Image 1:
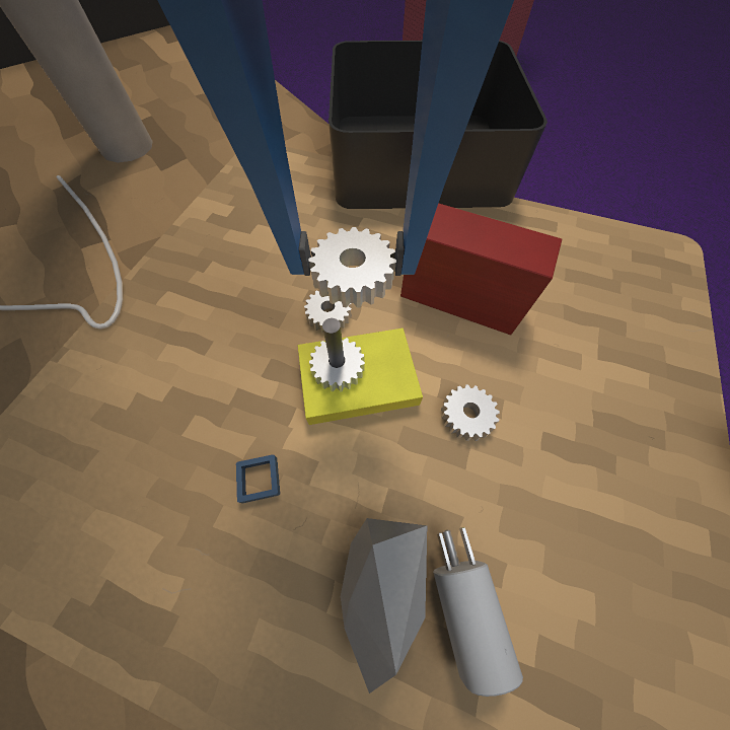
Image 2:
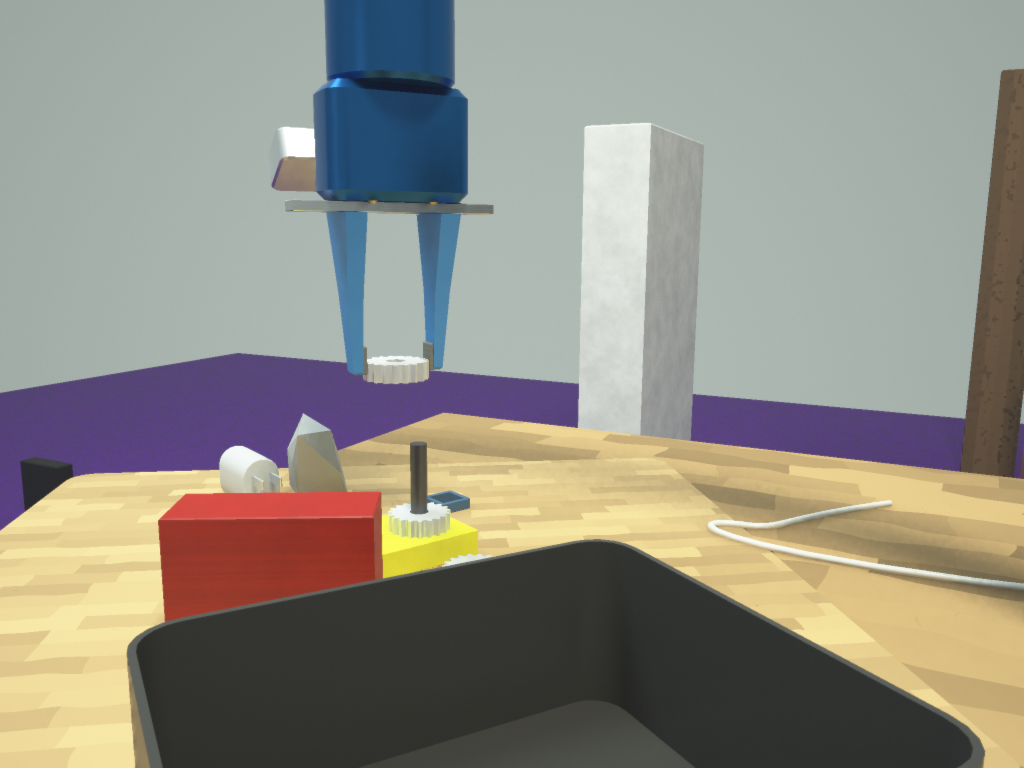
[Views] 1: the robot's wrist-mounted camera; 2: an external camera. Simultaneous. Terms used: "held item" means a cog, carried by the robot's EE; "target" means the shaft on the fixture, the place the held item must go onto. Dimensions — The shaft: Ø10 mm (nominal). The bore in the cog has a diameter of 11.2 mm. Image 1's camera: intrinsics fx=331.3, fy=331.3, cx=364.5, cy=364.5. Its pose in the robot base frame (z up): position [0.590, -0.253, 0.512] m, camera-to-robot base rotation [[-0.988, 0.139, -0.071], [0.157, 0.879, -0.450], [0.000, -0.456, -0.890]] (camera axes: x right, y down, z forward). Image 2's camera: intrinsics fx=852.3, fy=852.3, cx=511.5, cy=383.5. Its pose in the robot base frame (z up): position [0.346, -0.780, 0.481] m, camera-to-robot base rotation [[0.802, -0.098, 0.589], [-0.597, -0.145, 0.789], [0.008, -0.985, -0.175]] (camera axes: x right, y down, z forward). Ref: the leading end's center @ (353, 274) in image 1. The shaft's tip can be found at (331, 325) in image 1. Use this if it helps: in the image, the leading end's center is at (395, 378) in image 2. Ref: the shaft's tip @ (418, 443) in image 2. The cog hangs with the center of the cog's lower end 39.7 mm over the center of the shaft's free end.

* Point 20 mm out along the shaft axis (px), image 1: (327, 303)
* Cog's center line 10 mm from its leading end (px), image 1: (352, 258)
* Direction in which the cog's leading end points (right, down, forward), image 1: [0.00, 0.46, 0.89]
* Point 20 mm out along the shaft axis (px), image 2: (418, 410)
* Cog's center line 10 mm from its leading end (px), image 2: (395, 361)
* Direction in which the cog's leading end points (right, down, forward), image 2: [-0.01, 0.98, 0.18]
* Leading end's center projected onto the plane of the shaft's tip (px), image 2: (397, 446)
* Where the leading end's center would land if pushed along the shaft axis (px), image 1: (355, 324)
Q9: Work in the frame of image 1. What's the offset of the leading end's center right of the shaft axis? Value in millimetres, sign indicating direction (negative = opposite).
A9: 13.4
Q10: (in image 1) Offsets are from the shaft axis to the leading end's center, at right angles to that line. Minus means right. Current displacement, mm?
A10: -13.4 mm
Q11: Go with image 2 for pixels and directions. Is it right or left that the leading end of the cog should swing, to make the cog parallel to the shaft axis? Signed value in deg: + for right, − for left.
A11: 0
